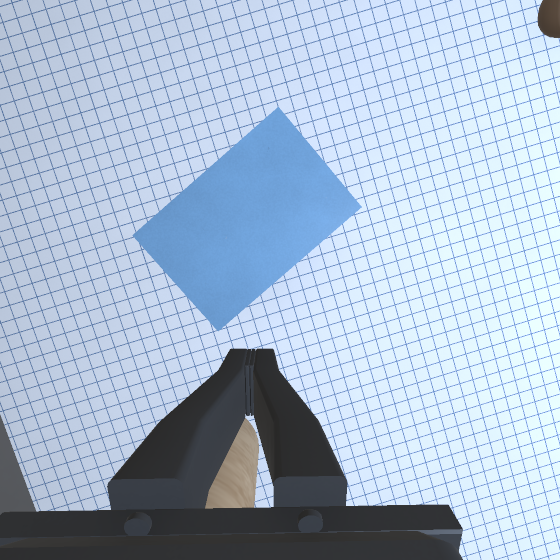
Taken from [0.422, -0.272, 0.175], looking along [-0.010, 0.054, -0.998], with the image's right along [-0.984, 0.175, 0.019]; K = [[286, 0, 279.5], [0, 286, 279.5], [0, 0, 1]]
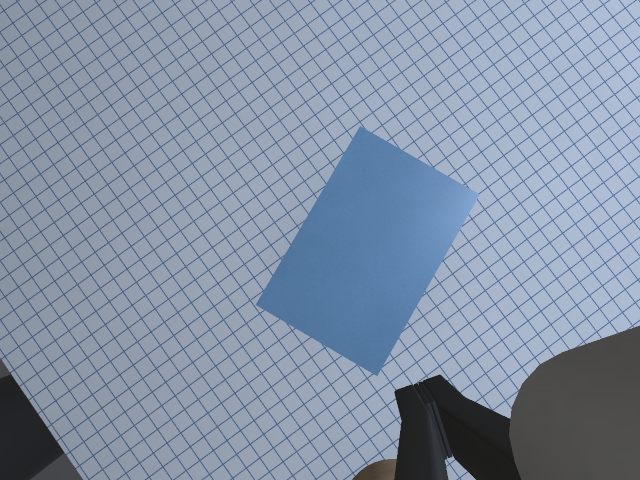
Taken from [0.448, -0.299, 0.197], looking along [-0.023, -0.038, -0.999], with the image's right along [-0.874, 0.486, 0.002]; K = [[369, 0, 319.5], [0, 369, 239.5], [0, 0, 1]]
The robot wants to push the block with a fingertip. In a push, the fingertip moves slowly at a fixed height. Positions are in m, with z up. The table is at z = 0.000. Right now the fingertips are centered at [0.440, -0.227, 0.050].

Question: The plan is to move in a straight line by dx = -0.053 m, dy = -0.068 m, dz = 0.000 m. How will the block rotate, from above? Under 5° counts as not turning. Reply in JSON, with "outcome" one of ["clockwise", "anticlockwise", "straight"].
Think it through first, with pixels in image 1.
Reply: The push goes from [252, 371] to [344, 199].
In image 1, it goes mostly up.
The center of mass is at [252, 229]. Projected to the push's height, it's at [248, 222].
The push's line passes right of the center of mass.
Pushing up, right of the center of mass, turns it counterclockwise.
Answer: {"outcome": "anticlockwise"}

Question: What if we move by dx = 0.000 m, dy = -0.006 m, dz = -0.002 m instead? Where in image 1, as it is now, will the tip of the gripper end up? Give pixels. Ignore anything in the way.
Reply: [250, 356]

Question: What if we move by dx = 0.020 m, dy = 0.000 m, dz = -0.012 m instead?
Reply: [213, 369]
